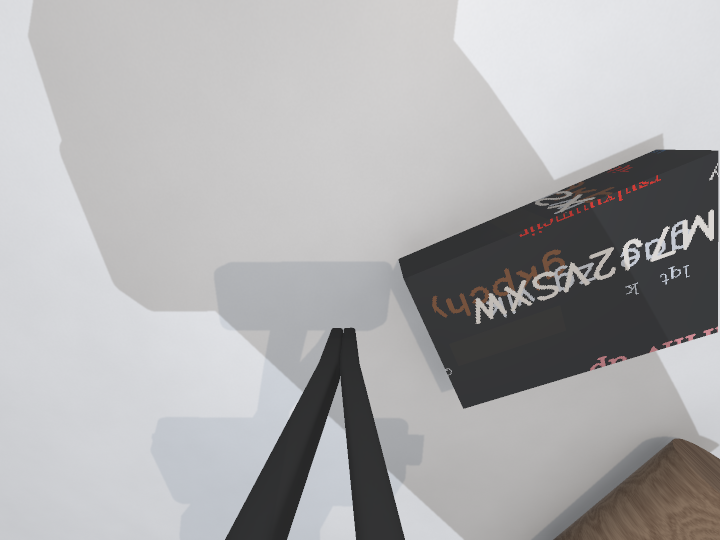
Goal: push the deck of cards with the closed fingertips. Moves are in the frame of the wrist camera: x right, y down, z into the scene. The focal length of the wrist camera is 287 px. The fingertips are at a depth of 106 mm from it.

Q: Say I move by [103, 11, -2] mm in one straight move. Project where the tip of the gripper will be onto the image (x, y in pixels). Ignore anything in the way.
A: [626, 369]

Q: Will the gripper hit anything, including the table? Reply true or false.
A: true

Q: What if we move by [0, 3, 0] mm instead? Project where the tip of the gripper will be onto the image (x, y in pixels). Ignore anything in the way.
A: [343, 345]
